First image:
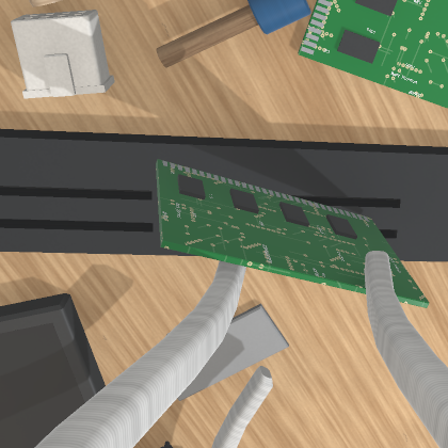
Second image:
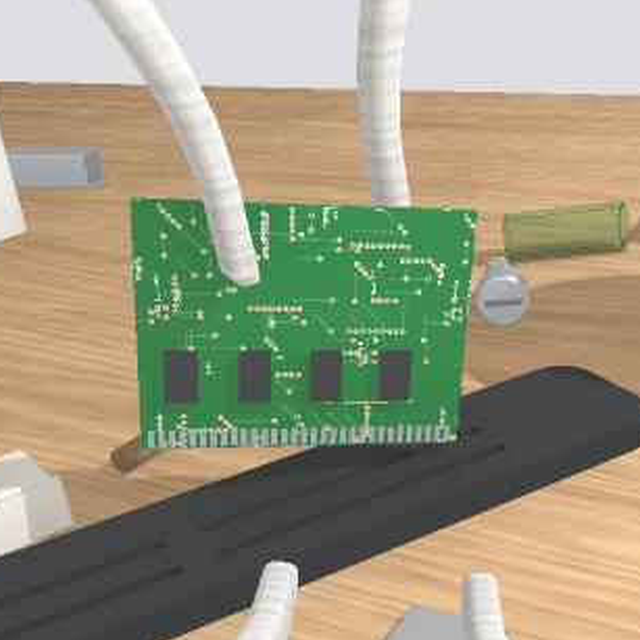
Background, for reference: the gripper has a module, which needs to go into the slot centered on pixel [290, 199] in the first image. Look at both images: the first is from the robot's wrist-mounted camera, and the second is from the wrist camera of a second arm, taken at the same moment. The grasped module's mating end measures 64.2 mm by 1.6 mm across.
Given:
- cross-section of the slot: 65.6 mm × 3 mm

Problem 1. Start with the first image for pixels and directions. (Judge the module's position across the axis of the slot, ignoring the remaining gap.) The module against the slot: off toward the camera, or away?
toward the camera
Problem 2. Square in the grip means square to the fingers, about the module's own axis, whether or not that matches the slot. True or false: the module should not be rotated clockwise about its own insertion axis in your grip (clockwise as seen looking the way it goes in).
True
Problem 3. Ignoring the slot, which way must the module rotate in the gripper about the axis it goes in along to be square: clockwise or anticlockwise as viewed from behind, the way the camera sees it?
anticlockwise
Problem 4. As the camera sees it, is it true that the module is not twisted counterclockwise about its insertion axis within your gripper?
Yes
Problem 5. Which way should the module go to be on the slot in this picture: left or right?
right
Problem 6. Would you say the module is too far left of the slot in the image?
Yes
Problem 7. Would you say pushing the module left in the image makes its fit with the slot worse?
Yes
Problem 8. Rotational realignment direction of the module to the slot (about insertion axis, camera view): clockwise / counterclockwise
counterclockwise
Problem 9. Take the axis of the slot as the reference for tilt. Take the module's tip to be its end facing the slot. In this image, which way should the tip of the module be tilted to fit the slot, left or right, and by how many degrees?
Right, 10 degrees
